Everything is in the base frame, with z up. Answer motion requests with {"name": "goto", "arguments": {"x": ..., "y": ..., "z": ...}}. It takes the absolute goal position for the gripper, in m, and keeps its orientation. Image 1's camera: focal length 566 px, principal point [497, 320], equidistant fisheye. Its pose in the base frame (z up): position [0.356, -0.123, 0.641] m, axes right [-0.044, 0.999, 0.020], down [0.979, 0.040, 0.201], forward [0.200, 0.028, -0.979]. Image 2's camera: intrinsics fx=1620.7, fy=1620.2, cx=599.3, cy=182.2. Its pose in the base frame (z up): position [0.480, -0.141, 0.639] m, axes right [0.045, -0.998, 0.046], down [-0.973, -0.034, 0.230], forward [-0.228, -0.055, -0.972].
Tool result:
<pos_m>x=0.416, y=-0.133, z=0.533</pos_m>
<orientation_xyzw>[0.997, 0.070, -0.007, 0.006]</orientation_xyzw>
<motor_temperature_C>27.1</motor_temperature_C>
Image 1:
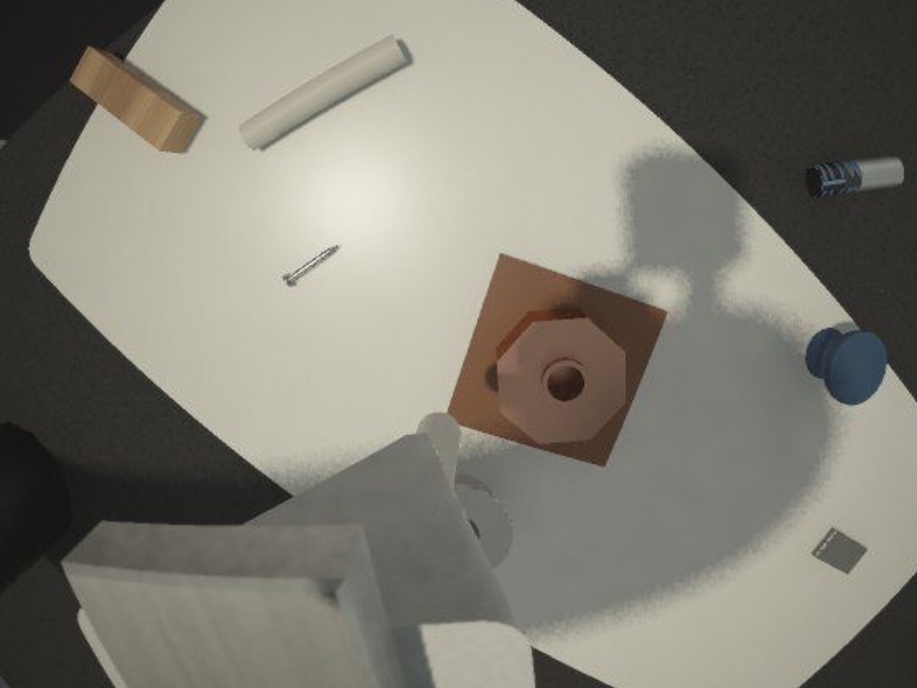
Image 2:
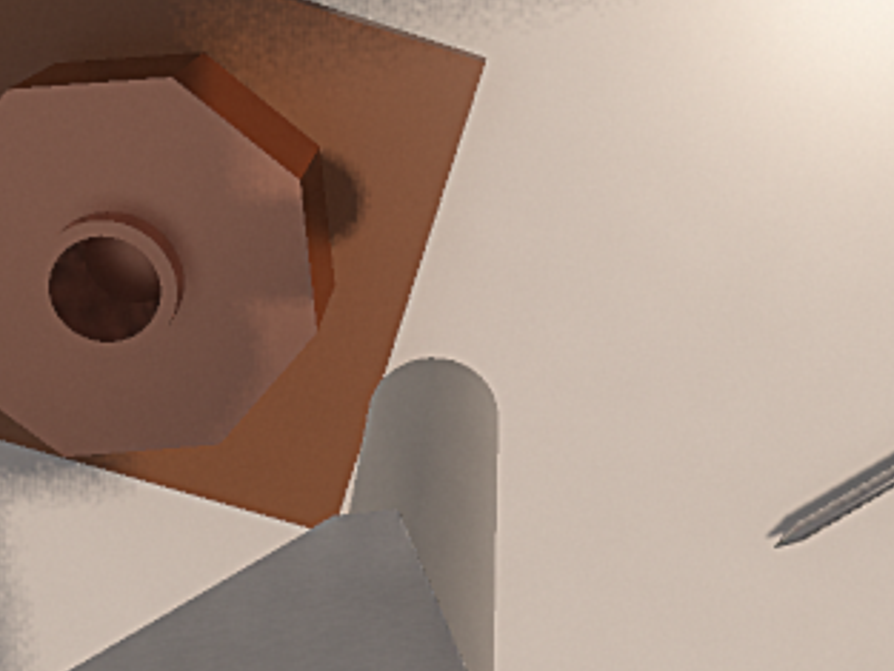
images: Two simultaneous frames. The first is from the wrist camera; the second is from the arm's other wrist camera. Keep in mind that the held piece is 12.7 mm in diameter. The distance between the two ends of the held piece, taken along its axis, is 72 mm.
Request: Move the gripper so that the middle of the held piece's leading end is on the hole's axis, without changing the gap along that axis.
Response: {"name": "goto", "arguments": {"x": 0.414, "y": -0.090, "z": 0.533}}
